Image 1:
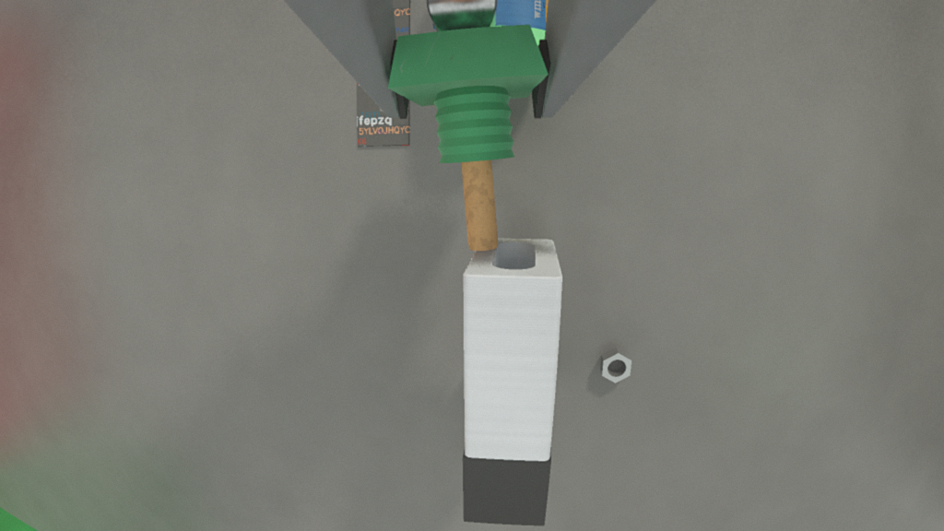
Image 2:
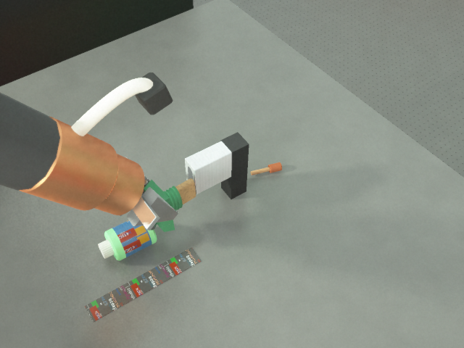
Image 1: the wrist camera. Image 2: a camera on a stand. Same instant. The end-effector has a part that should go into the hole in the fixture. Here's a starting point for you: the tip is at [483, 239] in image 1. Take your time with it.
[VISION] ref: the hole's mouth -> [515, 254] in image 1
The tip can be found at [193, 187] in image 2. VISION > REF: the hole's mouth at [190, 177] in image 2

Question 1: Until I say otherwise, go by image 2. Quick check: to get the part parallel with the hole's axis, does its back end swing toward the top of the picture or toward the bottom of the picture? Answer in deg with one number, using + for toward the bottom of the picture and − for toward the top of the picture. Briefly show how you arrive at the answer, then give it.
Tip at [193, 187]
30 mm back along its center line: [172, 199]
If it were straight, that would be at [171, 198]
The difference has a component of 1.5 px toward the bottom of the picture
At about 0.85 px/mm, that's 1.5 / 0.85 = 1.8 mm
Its back end leans asin(1.8 / 30) = 3° that way, so its tip points toward the top of the picture
So: -3
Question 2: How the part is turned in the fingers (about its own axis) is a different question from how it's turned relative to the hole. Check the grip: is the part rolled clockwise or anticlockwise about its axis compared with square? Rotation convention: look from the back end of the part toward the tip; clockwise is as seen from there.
clockwise
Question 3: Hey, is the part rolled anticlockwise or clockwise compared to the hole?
anticlockwise
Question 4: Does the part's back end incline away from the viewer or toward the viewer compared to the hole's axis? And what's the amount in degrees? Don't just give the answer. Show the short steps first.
If it were straight, the part would be seen about 73° from end-on
It's seen about 70° from end-on
Its back end leans 73 - 70 = 3° toward the viewer, so its tip points away from the viewer
So: toward, 3 deg
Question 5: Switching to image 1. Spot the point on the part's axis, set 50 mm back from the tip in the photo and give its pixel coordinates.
[469, 69]
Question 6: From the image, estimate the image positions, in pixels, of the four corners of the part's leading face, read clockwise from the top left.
[472, 231], [495, 229], [497, 249], [469, 251]
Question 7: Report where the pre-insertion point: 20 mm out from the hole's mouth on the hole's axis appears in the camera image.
[516, 181]
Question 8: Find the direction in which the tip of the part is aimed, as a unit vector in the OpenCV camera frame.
[0.08, 0.97, 0.25]
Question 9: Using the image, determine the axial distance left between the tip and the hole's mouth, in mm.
2.2 mm
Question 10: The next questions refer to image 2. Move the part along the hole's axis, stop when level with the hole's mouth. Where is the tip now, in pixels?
[194, 186]
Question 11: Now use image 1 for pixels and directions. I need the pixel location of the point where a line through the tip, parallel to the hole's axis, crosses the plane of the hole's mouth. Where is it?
[483, 247]
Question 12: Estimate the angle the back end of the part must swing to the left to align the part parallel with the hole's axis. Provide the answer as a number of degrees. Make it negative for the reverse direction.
-5
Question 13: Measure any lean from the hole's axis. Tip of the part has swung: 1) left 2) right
2
